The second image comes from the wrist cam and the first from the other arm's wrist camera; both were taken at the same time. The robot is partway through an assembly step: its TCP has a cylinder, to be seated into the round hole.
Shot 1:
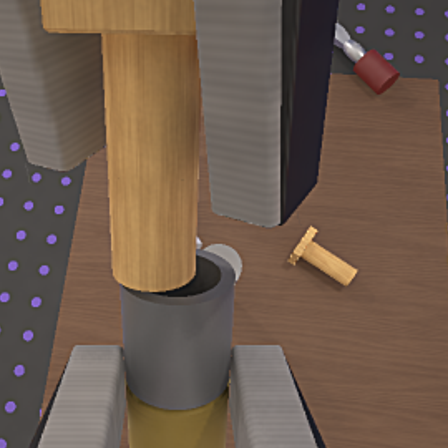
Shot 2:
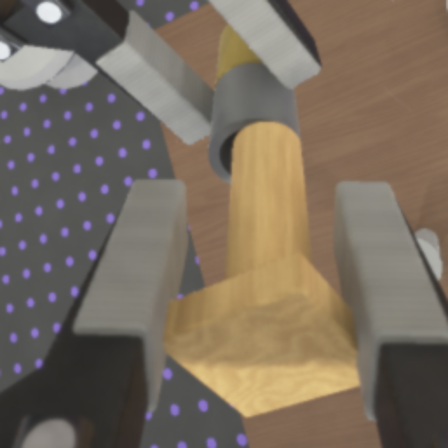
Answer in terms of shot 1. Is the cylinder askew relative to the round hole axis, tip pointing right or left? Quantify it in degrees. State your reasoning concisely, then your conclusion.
Tip at [154, 269]
30 mm back along its center line: [153, 87]
If it were straight, that would be at [149, 87]
The difference has a component of 3.2 px right
At about 6.97 px/mm, that's 3.2 / 6.97 = 0.5 mm
Its rear end leans asin(0.5 / 30) = 1° that way, so its tip points left
Final answer: left, 1 deg
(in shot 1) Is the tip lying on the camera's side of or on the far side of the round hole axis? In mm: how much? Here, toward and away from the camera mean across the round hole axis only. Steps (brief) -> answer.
Shot 1: tip at [154, 269], round hole at [177, 273]
Shot 2: tip at [266, 148], round hole at [254, 155]
Let g be the gap along the axis, d the offset away from shot 1's camera, and s the offset to the right in shot 1
s ≈ -4.0 mm
In shot 1 it looks 0.6 mm out along the axis: 0.87 g + 0.5 d + 0.01 s = 0.6
In shot 2 it looks 2.5 mm across the axis (right is positive): 0.59 d - 0.81 s = 2.5
Solving: g = 1.5 mm, d = -1.3 mm
Final answer: camera's side, 1.3 mm
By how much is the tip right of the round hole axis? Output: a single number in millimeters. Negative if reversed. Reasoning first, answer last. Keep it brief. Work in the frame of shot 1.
Tip at [154, 269], round hole at [177, 273]
Gap along the axis ≈ 1.4 mm
Pushed straight in, it lands at [154, 277]
Its miss has a component of 23.2 px left
Scale that way ≈ 5.82 px/mm
Offset = 23.2 / 5.82 = 4.0 mm
Final answer: -4.0
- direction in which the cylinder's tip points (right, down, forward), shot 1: [-0.02, 0.90, 0.43]
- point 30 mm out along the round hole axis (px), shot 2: [255, 278]
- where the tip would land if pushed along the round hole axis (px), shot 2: [266, 143]
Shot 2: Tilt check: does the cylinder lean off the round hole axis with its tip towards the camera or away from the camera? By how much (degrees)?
towards, 1 deg
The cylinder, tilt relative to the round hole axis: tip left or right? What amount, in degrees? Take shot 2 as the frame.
right, 1 deg
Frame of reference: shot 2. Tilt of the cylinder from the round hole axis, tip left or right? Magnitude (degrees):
right, 1 deg
